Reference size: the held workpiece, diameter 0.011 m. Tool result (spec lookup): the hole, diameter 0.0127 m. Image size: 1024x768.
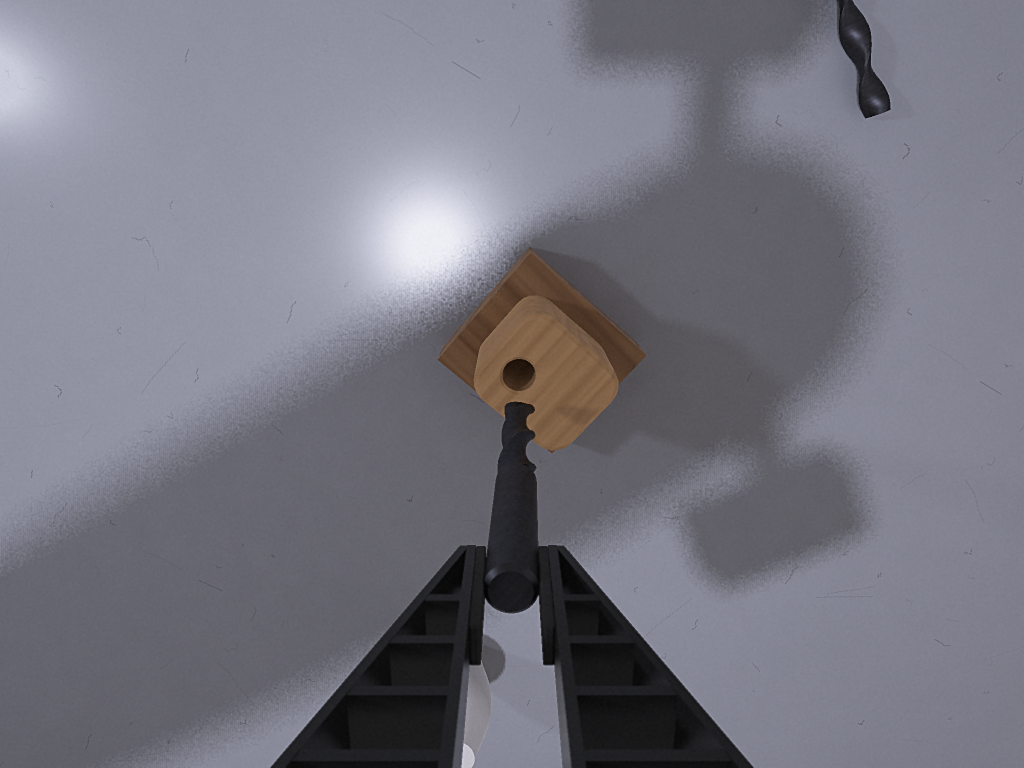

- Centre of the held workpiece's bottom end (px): (519, 408)
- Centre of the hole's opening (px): (519, 375)
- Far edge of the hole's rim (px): (519, 391)
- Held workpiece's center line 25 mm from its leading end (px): (518, 431)
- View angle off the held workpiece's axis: 17°
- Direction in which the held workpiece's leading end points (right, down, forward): [0.03, -0.26, 0.96]
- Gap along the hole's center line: 14.2 mm
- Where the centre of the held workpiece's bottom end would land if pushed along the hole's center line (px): (519, 396)
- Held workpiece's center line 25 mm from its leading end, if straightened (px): (520, 433)
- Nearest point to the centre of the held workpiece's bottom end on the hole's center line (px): (519, 387)
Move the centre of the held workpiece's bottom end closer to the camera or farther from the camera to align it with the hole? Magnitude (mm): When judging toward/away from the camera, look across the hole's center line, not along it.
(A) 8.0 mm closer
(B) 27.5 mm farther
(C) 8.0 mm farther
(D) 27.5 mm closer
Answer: A
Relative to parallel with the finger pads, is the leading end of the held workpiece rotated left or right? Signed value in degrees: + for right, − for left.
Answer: 1
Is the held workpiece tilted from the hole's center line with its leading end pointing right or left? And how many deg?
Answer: 1° right
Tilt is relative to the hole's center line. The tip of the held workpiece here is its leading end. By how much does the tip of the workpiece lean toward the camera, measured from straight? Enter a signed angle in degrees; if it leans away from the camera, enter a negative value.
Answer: -2°
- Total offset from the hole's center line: 8.0 mm
